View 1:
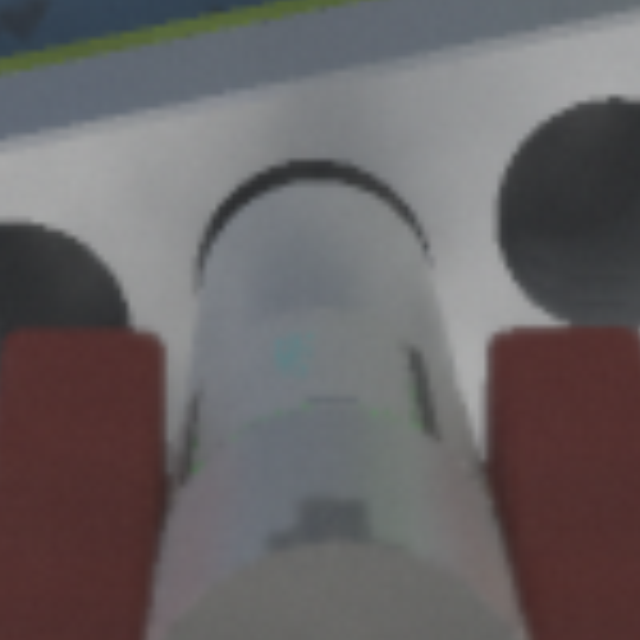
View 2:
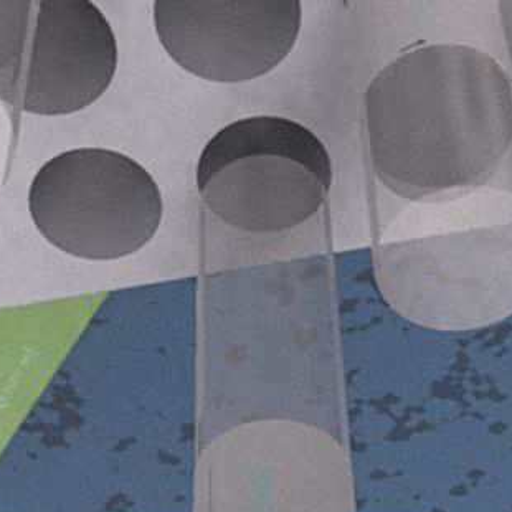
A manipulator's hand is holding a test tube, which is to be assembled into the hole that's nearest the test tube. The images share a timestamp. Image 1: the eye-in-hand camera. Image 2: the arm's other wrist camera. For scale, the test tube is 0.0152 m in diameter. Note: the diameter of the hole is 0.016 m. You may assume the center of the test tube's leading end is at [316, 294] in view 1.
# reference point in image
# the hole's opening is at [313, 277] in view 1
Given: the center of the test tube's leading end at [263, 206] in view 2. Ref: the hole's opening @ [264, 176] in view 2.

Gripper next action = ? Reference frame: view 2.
It's lined up and straight, so guide it straight in.
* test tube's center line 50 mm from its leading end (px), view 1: [326, 482]
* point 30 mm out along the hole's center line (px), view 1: [320, 371]
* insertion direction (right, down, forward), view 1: [-0.02, -0.24, 0.97]
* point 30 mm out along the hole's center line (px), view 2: [268, 340]
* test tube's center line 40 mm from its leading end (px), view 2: [272, 447]
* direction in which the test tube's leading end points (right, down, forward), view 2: [-0.02, -0.75, 0.66]
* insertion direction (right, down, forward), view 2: [-0.02, -0.75, 0.66]
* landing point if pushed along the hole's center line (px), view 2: [263, 176]
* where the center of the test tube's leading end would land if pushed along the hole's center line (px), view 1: [315, 277]
